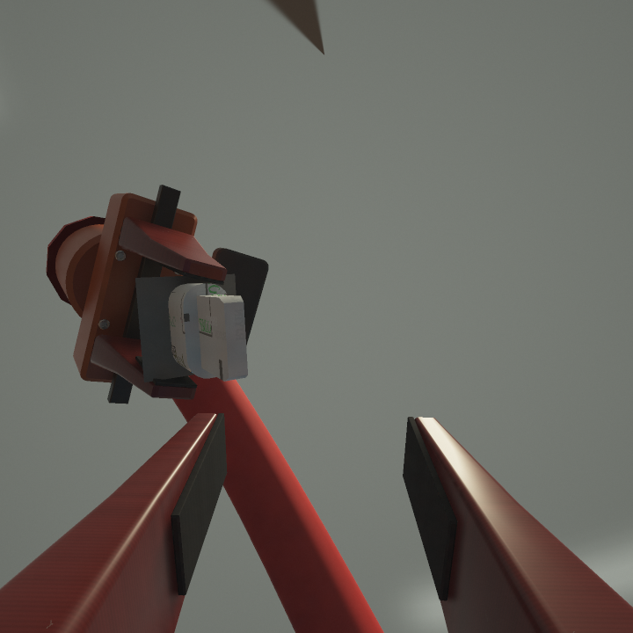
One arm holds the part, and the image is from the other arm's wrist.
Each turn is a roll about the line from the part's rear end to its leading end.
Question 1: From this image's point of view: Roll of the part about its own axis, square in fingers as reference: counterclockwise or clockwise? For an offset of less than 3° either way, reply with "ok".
Counterclockwise
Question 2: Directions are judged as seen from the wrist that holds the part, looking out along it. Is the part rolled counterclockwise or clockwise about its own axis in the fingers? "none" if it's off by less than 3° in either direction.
Clockwise
